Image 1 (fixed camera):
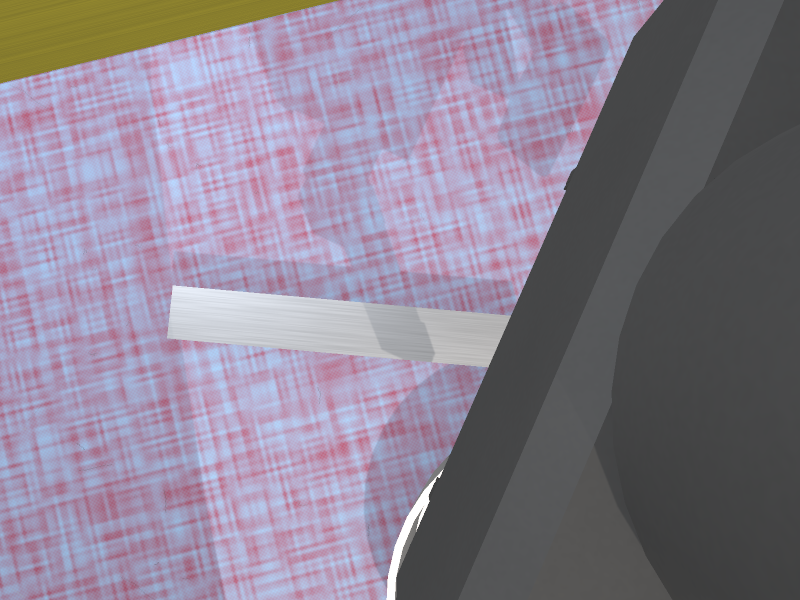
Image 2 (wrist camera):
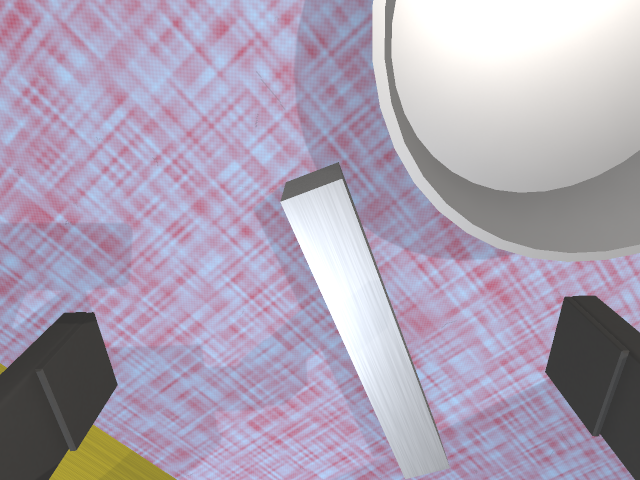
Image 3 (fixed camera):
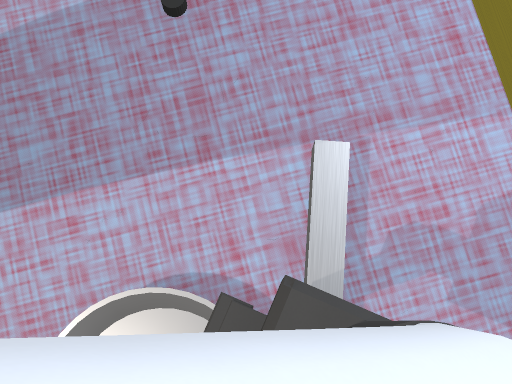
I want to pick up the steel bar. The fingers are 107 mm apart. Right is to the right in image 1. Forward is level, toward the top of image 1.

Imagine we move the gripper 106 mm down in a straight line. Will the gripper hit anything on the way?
Yes
